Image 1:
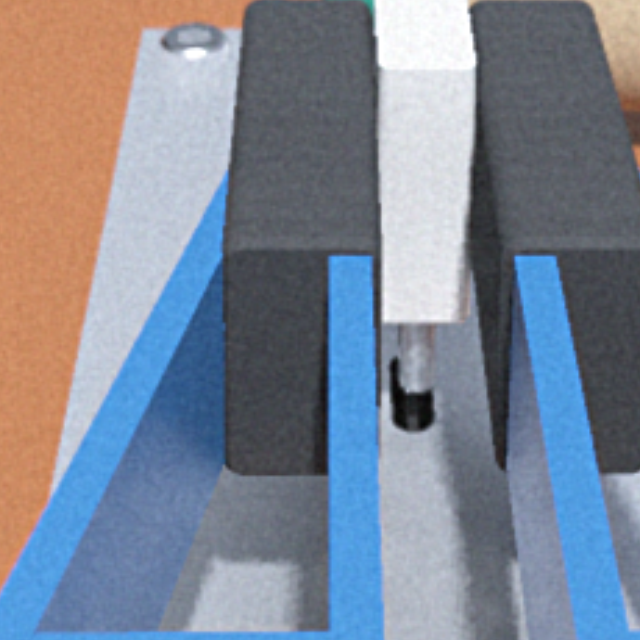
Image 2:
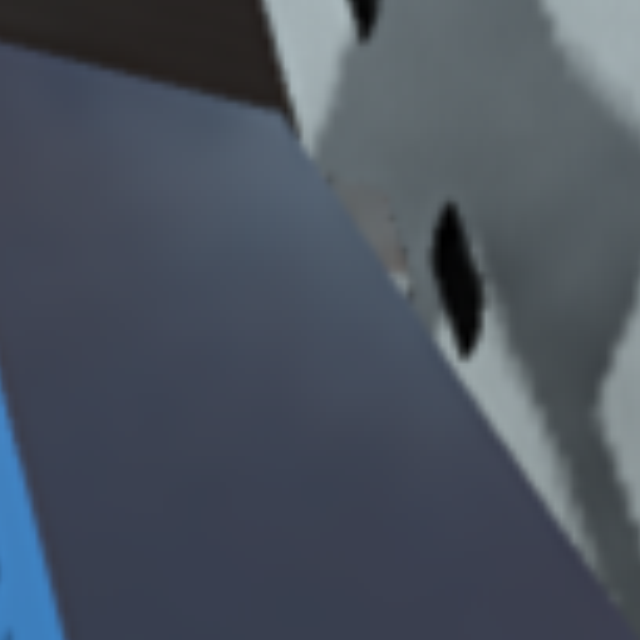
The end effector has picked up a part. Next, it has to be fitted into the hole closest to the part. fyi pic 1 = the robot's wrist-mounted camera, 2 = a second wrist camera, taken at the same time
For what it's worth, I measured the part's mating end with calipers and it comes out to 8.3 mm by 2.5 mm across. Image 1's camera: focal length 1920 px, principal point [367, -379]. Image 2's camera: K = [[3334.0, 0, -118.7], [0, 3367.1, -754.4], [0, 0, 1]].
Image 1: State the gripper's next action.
It's lined up and straight, so slide it straight in.
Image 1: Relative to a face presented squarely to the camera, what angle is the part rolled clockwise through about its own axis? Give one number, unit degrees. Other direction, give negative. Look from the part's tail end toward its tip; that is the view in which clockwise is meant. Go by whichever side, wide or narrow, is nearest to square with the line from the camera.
-3
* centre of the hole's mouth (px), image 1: [411, 391]
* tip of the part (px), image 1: [415, 357]
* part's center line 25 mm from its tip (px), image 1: [423, 47]
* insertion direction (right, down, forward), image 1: [-0.01, 0.96, 0.26]
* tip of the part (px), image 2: [392, 257]
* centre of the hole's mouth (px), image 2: [457, 279]
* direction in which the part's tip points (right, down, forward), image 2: [0.96, 0.26, 0.09]
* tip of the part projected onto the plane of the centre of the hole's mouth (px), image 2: [458, 274]
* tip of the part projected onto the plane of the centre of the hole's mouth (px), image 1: [414, 391]
